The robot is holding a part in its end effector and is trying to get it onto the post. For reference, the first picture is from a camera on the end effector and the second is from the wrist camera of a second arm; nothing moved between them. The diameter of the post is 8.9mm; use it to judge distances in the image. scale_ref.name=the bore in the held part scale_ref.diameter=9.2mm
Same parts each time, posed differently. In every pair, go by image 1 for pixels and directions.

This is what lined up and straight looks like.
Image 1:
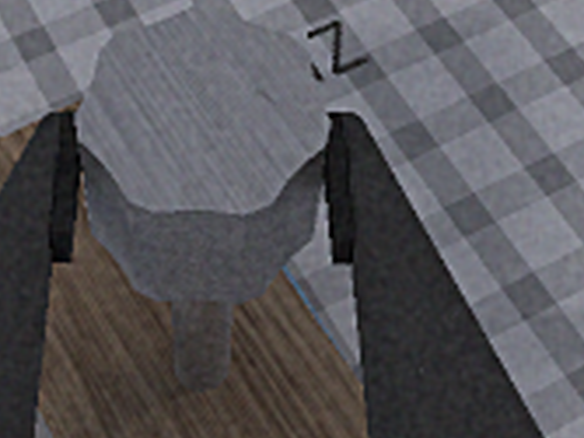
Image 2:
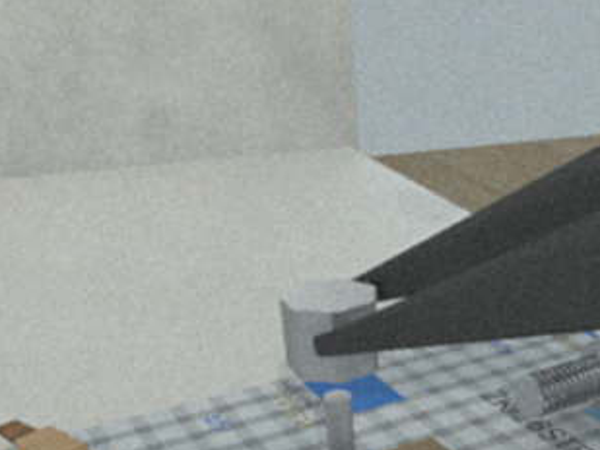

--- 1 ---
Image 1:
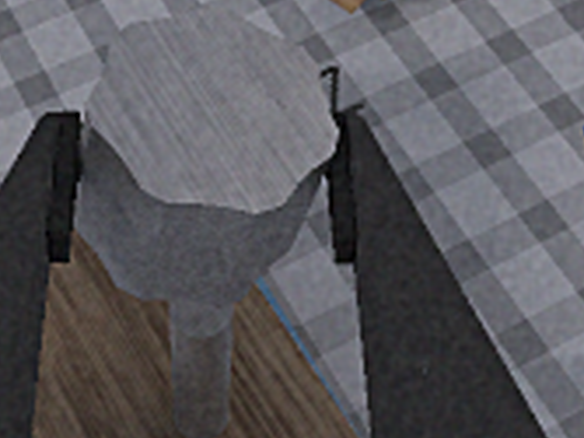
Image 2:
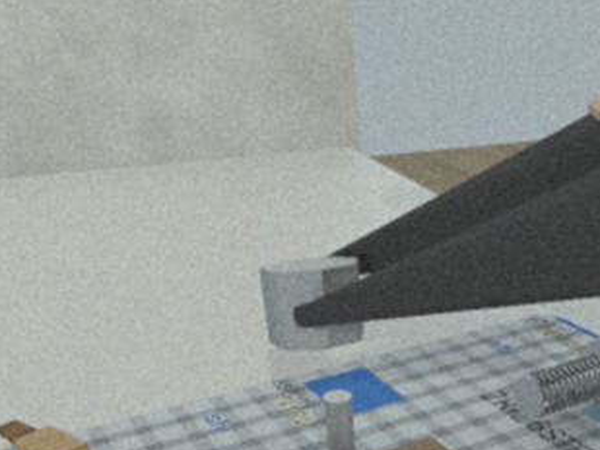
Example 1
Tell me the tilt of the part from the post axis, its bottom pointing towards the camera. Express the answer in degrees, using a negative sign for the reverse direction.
2
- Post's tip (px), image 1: (201, 307)
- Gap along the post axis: 20.8 mm

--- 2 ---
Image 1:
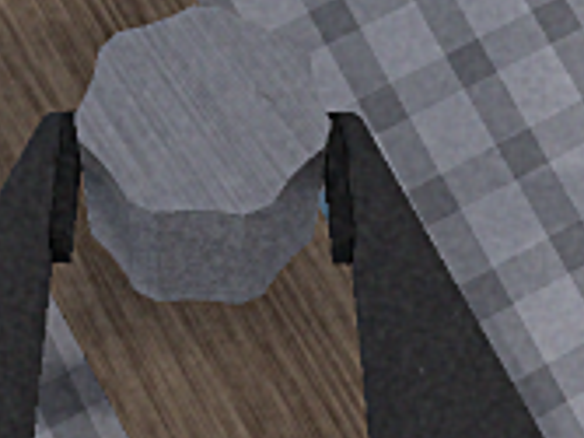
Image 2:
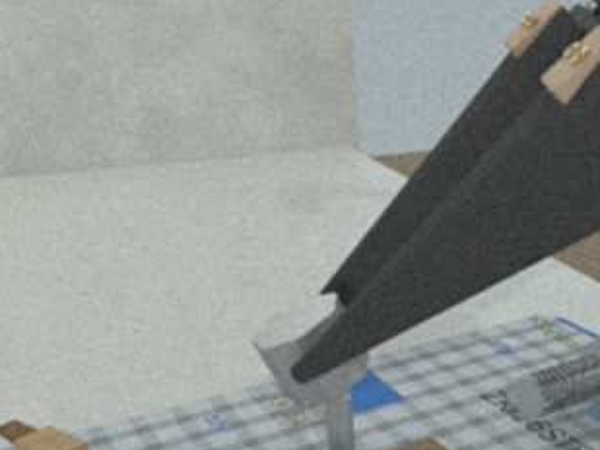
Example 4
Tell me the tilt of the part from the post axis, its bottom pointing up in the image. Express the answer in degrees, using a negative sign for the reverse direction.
-23
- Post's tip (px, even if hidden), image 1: (214, 223)
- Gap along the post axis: 6.8 mm

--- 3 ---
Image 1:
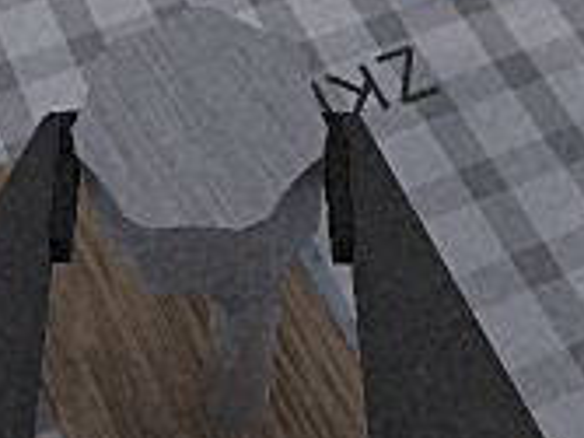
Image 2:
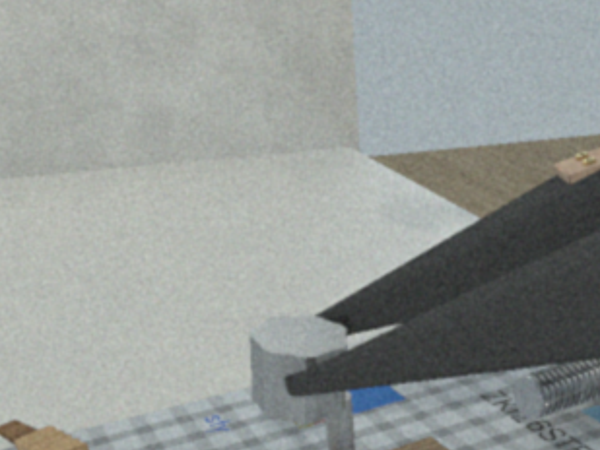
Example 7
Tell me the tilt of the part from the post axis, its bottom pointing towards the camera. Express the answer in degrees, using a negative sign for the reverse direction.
-6
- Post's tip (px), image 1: (245, 285)
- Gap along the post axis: 1.8 mm

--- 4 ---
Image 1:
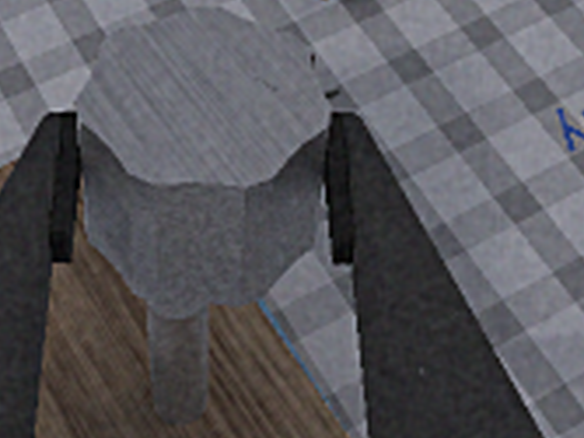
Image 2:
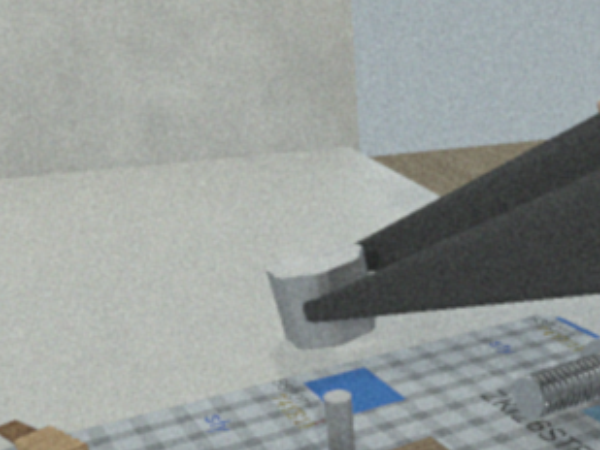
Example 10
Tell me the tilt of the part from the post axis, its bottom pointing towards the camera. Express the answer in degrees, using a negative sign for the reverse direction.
10
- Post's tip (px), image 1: (176, 289)
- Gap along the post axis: 21.3 mm

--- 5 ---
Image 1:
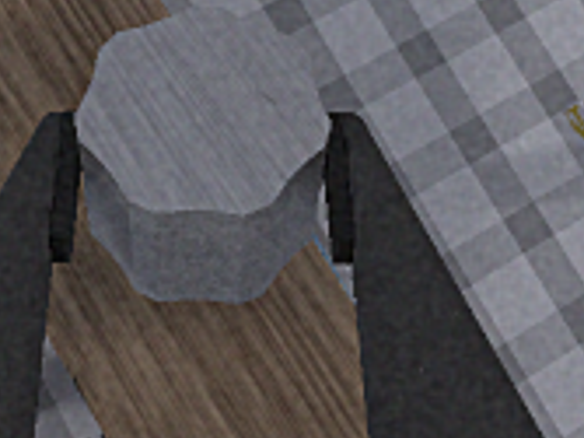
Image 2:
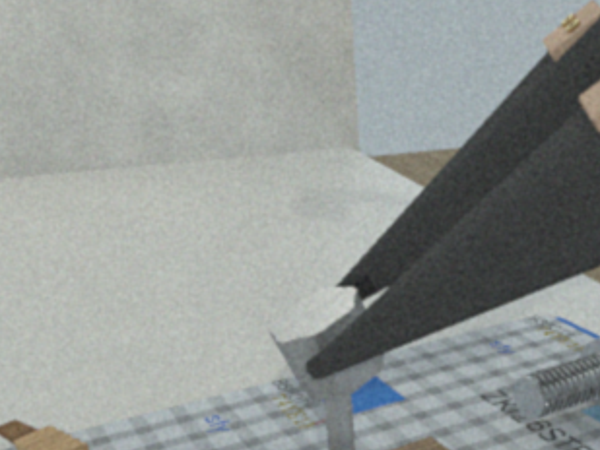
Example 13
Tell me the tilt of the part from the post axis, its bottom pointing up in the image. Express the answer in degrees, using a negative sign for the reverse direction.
-20
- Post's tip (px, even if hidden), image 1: (195, 193)
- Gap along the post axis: 8.3 mm
